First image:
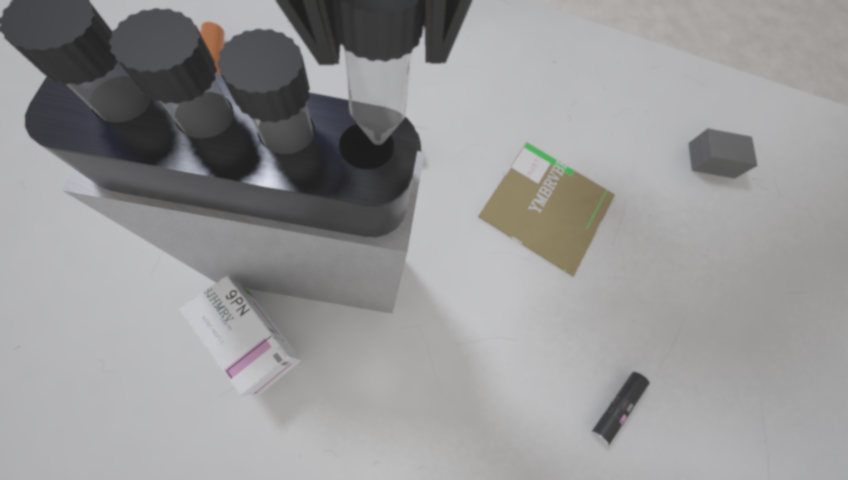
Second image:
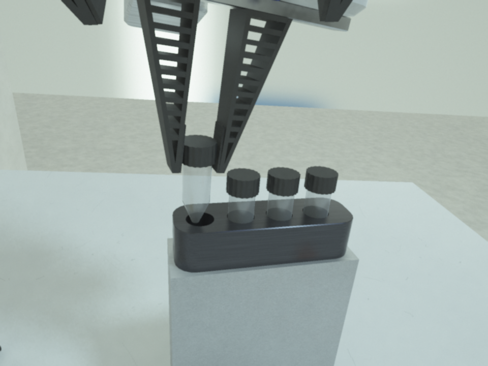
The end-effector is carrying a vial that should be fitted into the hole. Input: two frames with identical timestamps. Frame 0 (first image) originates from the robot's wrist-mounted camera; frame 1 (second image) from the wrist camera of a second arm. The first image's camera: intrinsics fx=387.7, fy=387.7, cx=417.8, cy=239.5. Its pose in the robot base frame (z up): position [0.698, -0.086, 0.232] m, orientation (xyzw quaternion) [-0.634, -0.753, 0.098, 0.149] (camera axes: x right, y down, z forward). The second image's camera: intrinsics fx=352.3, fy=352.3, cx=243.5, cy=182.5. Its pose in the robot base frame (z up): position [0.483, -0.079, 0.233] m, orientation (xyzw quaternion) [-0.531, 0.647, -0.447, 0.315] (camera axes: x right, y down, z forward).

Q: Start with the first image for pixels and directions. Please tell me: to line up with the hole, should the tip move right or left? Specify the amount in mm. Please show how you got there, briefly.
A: Tip at [378, 139], hole at [366, 145]
Gap along the axis ≈ 0.2 mm
Pushed straight in, it lands at [378, 140]
Its miss has a component of 11.5 px right
Scale that way ≈ 3.75 px/mm
Offset = 11.5 / 3.75 = 3.1 mm
=> 3.1 mm left
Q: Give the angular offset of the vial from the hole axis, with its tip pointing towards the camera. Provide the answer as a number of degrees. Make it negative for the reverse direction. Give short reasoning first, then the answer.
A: Tip at [378, 139]
30 mm back along its center line: [378, 44]
If it were straight, that would be at [378, 51]
The difference has a component of 6.7 px away from the camera
At about 3.94 px/mm, that's 6.7 / 3.94 = 1.7 mm
Its top leans asin(1.7 / 30) = 3° that way, so its tip points towards the camera
=> 3
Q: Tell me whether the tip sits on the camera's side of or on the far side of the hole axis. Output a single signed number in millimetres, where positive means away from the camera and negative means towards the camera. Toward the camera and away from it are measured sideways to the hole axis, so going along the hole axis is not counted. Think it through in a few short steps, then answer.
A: The first image: tip at [378, 139], hole at [366, 145]
The second image: tip at [195, 221], hole at [200, 219]
Let g be the gap along the axis, d the offset away from the first image's camera, and s the offset to the right in the first image
s ≈ 3.1 mm
In the first image it looks 1.5 mm out along the axis: 0.55 g + 0.84 d - 0.02 s = 1.5
In the second image it looks -1.1 mm out along the axis: 0.87 g - 0.47 d - 0.17 s = -1.1
Solving: g = 0.3 mm, d = 1.7 mm
=> 1.7
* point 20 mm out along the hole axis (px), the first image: [364, 93]
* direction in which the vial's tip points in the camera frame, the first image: [-0.10, 0.39, 0.92]
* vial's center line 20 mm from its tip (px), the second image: [196, 186]
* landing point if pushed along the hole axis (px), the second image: [195, 221]
